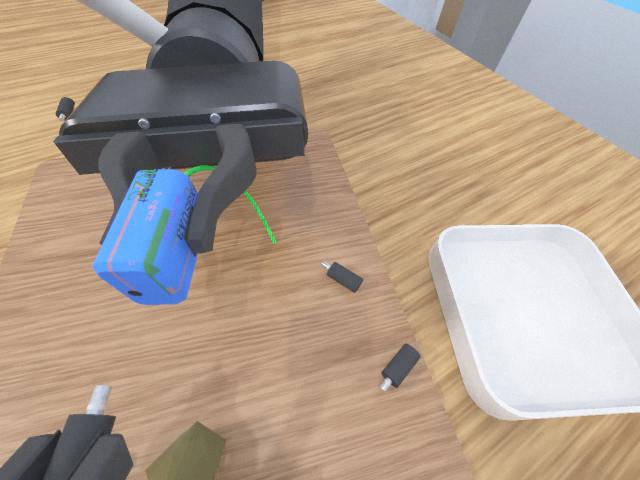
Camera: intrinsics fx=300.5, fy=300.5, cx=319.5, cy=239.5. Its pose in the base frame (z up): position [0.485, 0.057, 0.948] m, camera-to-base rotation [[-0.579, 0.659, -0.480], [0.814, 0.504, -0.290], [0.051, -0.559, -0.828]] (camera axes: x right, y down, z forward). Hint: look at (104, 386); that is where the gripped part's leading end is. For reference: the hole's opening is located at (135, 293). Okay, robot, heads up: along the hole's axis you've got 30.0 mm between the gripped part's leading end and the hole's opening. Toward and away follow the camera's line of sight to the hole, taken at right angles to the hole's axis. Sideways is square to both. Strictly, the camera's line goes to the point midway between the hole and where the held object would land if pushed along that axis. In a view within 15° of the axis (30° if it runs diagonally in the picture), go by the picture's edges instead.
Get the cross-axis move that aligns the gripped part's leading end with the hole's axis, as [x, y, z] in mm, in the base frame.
[1.7, -2.4, -3.6]
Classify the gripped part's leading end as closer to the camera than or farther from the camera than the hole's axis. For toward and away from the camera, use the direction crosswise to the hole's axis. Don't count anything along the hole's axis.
closer
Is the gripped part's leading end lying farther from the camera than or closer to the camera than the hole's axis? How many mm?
closer, 4.6 mm
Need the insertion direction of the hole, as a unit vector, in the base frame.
[-0.81, -0.58, 0.00]
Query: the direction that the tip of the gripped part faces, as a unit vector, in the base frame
[-0.81, -0.59, -0.01]
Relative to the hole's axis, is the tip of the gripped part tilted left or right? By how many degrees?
0 degrees
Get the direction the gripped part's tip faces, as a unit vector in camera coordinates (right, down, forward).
[-0.01, -0.82, 0.57]
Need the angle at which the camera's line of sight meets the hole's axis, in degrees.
70 degrees
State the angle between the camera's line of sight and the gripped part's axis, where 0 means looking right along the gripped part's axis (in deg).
82 degrees
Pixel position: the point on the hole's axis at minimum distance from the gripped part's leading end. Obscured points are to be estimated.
(100, 388)
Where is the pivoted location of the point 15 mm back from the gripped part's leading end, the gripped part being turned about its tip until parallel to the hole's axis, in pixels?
(80, 450)
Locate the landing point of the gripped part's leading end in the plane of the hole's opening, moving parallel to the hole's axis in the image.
(138, 289)
